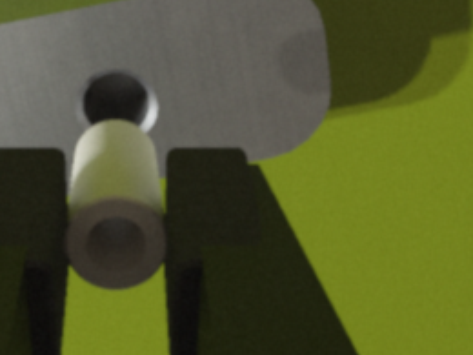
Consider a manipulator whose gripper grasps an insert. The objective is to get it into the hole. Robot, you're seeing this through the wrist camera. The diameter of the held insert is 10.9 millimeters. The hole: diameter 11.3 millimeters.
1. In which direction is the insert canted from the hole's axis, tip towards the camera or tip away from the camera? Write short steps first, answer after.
If it were straight, the insert would be seen about 26° from end-on
It's seen about 20° from end-on
Its rear end leans 26 - 20 = 6° towards the camera, so its tip points away from the camera
So: Away

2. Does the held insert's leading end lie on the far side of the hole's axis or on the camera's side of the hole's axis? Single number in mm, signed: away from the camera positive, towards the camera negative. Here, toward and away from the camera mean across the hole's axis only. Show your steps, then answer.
Tip at (115, 158), hole at (116, 107)
Gap along the axis ≈ 25.0 mm
Pushed straight in, it lands at (116, 90)
Its miss has a component of 17.1 px towards the camera
Scale that way ≈ 5.63 px/mm
Offset = 17.1 / 5.63 = 3.0 mm
So: -3.0

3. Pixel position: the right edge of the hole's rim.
(150, 107)

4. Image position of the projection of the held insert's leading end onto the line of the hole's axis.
(115, 178)

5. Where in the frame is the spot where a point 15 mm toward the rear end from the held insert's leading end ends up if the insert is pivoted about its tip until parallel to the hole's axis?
(114, 215)

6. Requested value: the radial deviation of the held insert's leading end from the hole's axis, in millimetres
3.0
